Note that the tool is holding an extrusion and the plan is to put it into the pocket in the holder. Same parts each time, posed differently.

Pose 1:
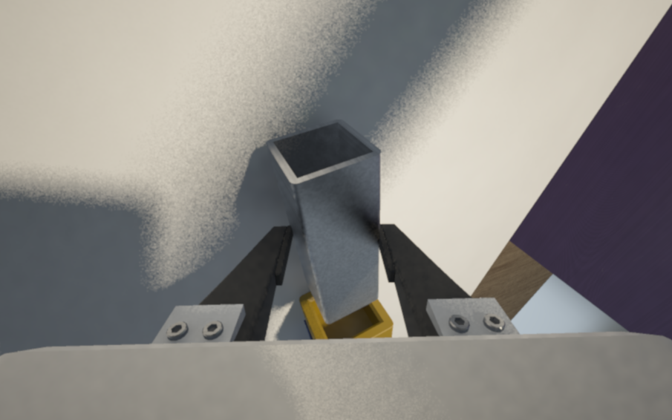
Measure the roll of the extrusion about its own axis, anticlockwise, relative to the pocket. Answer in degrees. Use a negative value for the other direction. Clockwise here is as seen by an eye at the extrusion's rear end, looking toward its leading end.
0
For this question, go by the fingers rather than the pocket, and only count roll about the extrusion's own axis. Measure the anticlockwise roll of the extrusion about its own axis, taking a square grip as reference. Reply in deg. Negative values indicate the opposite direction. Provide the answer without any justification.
25
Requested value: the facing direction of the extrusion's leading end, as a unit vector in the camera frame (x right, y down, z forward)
[0.09, 0.74, 0.66]
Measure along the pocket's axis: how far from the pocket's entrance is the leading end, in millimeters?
24.2 mm

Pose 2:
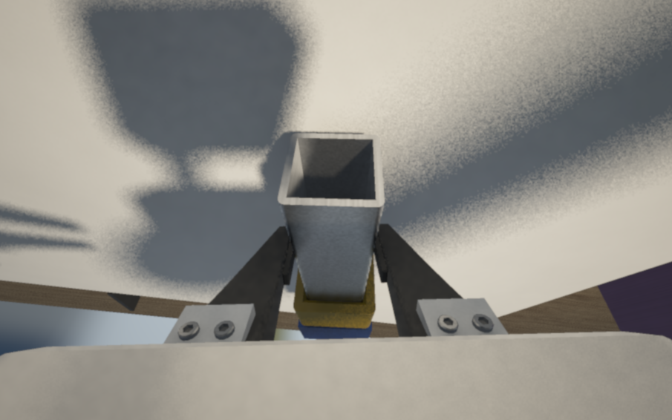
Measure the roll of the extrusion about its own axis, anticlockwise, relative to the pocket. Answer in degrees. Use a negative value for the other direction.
0
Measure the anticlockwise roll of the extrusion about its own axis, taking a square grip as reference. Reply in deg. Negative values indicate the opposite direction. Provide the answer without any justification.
-4
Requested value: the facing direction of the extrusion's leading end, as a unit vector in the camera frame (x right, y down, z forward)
[0.01, 0.59, 0.81]
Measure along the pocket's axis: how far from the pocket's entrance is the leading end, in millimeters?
0.5 mm

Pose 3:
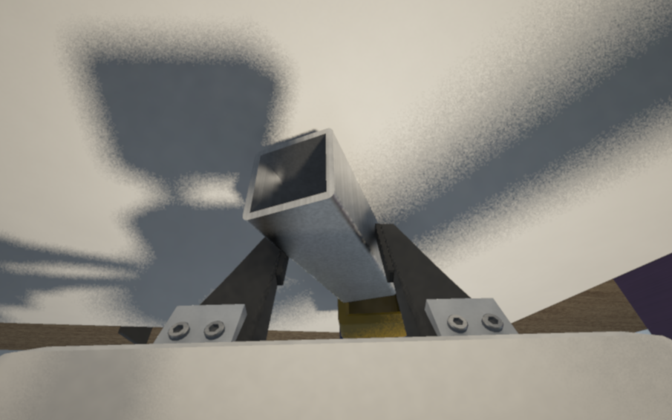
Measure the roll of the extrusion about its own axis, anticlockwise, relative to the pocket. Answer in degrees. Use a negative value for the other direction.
0
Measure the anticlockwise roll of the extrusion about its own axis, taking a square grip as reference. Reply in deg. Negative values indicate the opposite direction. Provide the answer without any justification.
0
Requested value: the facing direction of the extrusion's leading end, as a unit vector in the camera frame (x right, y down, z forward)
[0.36, 0.55, 0.75]
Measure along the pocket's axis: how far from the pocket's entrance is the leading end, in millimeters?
19.9 mm

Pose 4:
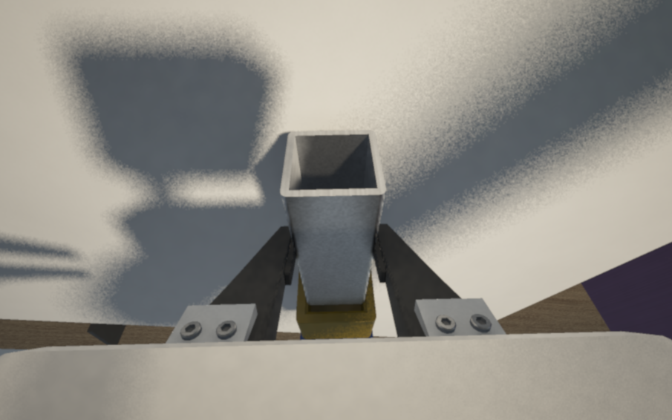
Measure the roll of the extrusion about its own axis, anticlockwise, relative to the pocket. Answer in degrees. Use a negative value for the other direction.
0
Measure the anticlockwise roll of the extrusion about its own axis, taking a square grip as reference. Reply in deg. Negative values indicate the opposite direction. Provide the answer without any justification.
0
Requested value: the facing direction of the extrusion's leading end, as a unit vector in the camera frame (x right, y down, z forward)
[0.01, 0.64, 0.77]
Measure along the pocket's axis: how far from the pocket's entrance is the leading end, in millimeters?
8.5 mm

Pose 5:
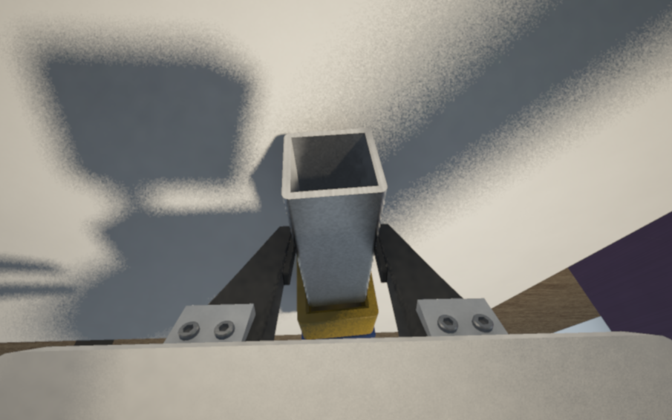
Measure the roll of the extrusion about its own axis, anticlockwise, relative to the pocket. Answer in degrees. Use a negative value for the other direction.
0
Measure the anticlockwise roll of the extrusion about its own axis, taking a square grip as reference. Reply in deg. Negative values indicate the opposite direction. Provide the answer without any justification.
4
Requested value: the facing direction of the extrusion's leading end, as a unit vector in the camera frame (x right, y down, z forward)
[0.01, 0.64, 0.77]
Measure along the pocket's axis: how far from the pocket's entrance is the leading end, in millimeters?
4.8 mm

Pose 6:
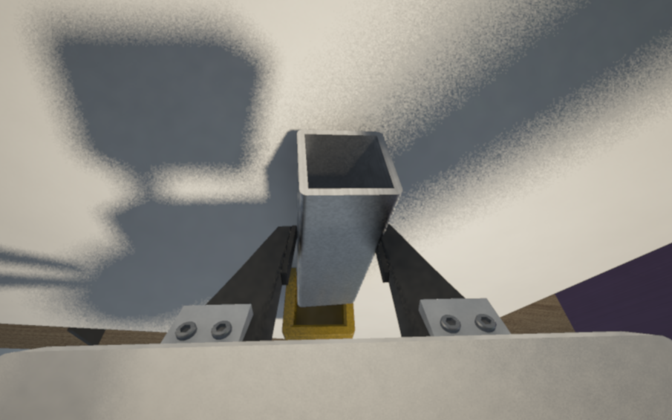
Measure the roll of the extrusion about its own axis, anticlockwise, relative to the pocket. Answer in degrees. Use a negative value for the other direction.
5
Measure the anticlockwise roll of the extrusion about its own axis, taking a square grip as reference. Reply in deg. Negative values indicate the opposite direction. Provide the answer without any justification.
5
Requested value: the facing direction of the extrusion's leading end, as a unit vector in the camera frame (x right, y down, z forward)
[-0.11, 0.64, 0.76]
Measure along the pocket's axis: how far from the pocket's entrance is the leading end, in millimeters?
28.9 mm

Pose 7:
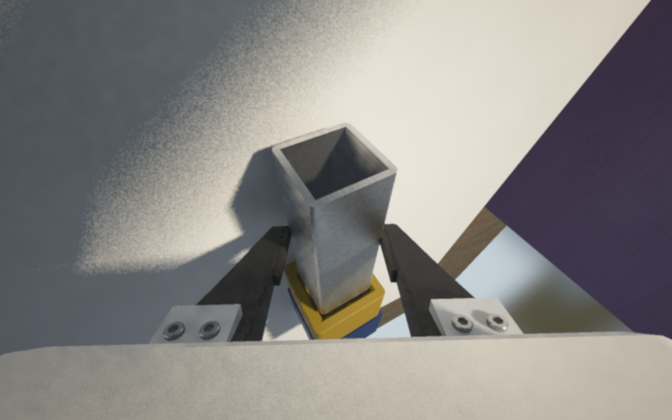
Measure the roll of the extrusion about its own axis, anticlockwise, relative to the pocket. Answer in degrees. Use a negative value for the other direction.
0
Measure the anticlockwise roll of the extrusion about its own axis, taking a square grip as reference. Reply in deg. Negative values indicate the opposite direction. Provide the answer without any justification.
29
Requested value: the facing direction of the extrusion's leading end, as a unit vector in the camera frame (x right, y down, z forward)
[-0.01, 0.64, 0.77]
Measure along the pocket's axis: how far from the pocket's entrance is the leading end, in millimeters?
2.3 mm

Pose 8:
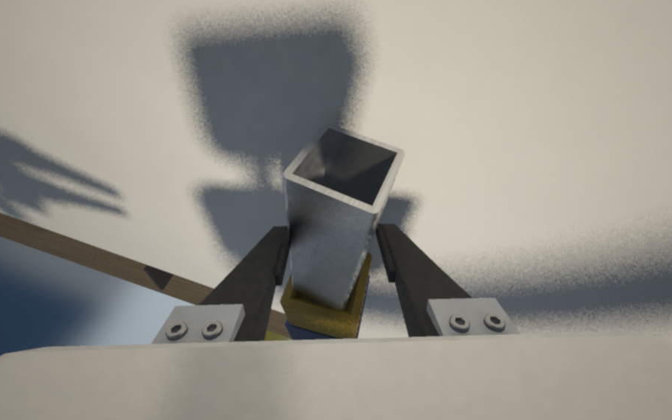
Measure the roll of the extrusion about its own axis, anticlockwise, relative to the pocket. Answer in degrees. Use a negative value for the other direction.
-9
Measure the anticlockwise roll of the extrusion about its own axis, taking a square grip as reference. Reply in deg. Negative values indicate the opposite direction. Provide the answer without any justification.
-26
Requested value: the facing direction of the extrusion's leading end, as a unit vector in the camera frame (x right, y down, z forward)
[-0.09, 0.61, 0.78]
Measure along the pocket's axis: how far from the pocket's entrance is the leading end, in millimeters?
3.1 mm
